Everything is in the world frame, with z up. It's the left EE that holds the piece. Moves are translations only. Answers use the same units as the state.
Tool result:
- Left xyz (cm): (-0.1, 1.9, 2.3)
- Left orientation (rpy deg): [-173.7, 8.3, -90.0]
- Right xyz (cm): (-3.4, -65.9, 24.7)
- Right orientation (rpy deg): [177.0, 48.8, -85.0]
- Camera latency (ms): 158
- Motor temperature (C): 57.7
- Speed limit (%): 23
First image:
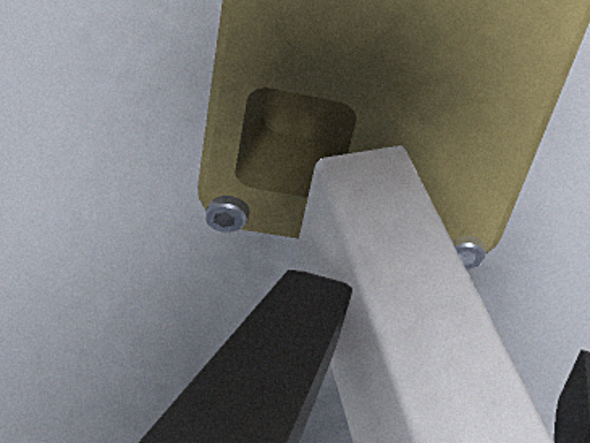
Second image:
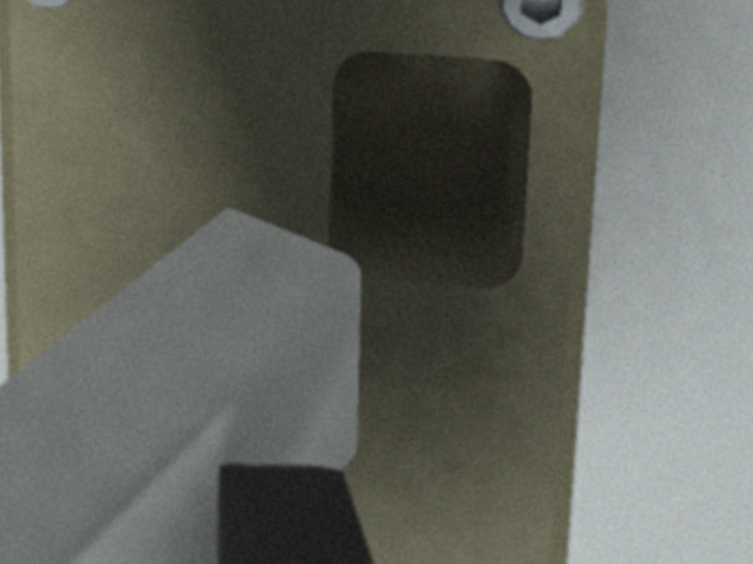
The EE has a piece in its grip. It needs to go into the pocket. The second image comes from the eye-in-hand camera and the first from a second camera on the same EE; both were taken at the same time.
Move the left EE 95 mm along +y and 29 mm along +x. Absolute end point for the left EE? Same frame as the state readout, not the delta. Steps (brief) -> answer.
Now at (-0.1, 1.9, 2.3)
Move by (2.9, 9.5, 0.0)
x: -0.1 + 2.9 = 2.8
y: 1.9 + 9.5 = 11.4
z: 2.3 + 0.0 = 2.3
Final answer: (2.8, 11.4, 2.3)
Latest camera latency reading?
158 ms
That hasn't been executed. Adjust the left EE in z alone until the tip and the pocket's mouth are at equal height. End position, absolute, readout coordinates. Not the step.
(-0.1, 1.9, 1.0)
